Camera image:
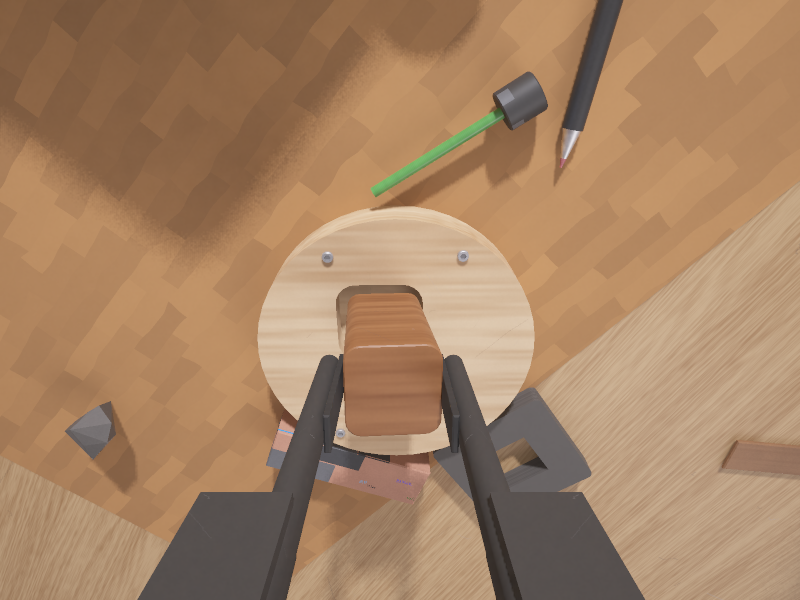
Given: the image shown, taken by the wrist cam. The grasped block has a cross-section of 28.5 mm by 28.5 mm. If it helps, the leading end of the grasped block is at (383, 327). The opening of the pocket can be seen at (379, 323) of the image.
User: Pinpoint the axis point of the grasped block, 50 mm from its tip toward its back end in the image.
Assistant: (391, 379)
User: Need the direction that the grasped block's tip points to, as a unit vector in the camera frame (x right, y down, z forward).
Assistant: [-0.06, -0.27, 0.96]
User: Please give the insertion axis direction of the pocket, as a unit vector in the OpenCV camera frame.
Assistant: [0.00, -0.46, 0.89]
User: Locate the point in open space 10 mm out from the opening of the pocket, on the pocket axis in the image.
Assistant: (379, 336)
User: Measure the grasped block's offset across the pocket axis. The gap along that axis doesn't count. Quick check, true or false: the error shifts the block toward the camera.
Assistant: True
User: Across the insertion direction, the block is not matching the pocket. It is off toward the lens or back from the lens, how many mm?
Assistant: Toward the lens, 2 mm.
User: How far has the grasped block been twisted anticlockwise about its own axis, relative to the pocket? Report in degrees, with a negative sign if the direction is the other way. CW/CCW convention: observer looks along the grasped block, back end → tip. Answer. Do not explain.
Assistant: -1
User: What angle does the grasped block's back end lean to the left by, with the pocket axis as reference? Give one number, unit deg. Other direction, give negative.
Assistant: -3
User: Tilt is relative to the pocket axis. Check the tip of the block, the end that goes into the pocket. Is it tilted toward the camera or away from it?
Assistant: Away from it
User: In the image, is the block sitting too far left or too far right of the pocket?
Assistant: Right
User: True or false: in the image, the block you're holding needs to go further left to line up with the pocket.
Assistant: True
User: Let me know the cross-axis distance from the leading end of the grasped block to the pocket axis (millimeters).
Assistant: 2 mm
